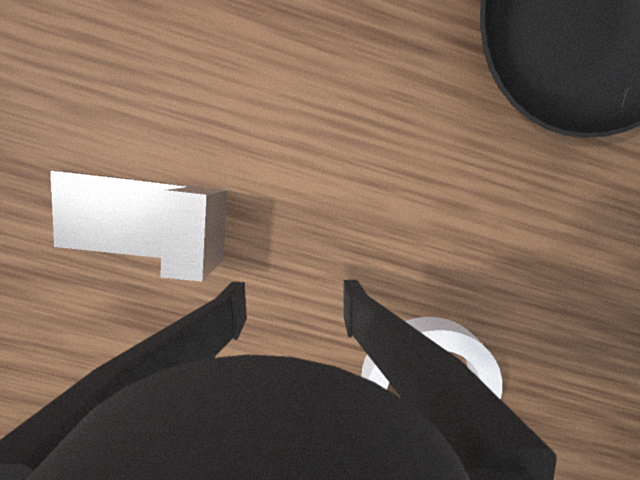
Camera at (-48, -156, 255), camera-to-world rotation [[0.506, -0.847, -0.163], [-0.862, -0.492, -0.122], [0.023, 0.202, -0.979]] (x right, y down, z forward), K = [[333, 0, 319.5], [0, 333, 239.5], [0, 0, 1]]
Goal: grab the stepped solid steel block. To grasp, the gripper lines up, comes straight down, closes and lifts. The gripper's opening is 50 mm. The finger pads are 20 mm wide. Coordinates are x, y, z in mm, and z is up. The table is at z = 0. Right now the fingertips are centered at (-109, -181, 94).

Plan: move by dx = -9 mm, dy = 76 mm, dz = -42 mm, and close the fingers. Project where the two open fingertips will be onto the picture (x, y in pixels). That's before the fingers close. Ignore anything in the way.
(142, 228) and (224, 227)

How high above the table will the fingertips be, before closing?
51 mm

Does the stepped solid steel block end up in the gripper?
No

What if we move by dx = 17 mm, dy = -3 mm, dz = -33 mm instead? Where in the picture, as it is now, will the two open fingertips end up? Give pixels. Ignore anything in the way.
(274, 259) and (356, 258)

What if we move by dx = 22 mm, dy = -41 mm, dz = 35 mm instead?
(342, 334) and (462, 332)

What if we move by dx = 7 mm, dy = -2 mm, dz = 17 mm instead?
(249, 303) and (357, 300)

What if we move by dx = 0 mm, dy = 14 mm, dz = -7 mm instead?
(224, 282) and (318, 280)
